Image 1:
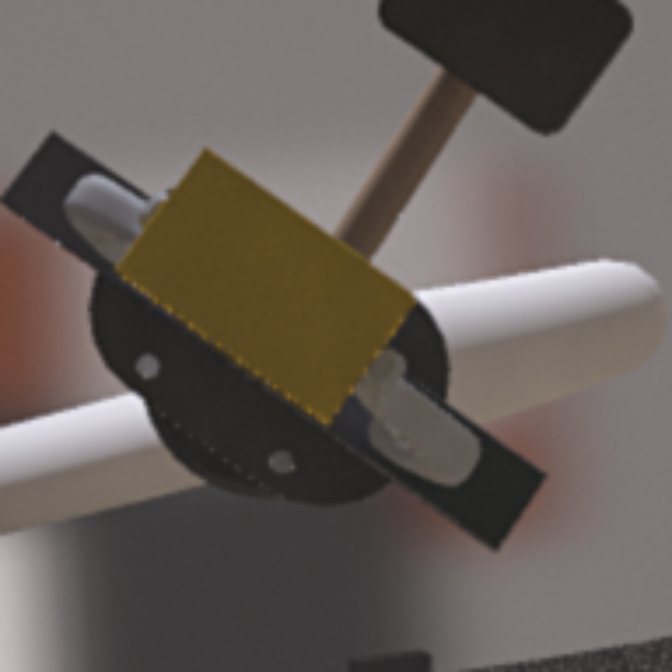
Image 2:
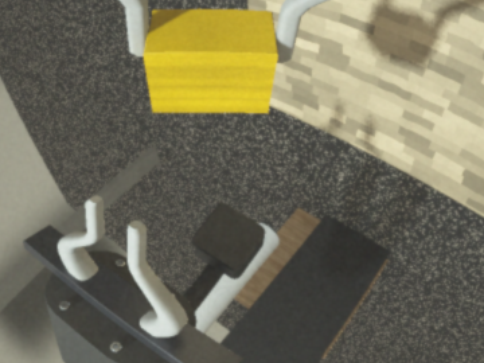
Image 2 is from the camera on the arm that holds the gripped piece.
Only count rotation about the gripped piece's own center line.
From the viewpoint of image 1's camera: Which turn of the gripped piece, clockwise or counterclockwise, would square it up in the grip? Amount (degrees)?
Counterclockwise, 1 deg
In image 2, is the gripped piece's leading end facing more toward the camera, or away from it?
Away
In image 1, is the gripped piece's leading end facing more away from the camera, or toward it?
Toward
